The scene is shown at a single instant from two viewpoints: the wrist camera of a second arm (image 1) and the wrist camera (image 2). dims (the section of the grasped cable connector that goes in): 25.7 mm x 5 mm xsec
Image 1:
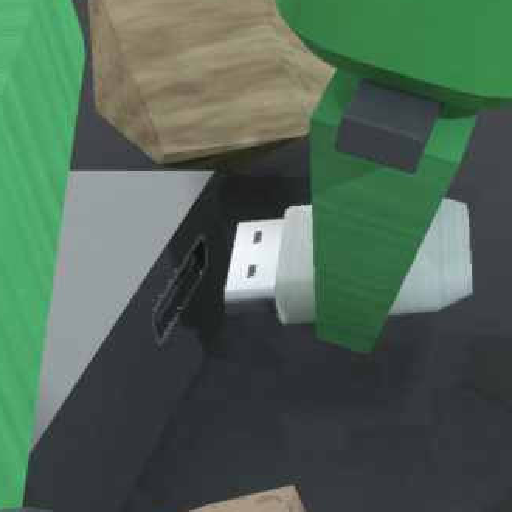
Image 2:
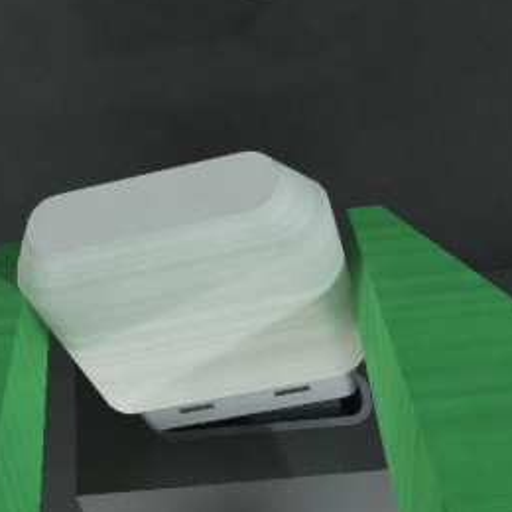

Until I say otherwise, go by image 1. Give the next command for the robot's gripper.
Tilt the grasped cable connector's rear end 6° down in the image and 9° closer to the camera, pivoting on its tip. Shift the grasped cable connector 3 mm down in the image and 1 mm farther from the camera. Then slide it straight in.
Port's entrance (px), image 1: (181, 287)
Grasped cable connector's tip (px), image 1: (232, 268)
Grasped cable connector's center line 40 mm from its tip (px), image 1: (466, 247)
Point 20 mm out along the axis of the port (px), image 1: (293, 289)
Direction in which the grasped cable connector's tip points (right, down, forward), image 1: [-1.00, 0.09, 0.03]
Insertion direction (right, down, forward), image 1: [-0.98, 0.02, 0.20]
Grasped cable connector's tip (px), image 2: (249, 395)
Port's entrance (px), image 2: (259, 405)
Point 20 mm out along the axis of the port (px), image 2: (255, 326)
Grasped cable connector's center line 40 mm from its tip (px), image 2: (151, 206)
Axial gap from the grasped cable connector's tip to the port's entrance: 9 mm
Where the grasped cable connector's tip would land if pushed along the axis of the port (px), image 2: (252, 428)
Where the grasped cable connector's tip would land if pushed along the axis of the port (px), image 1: (180, 267)
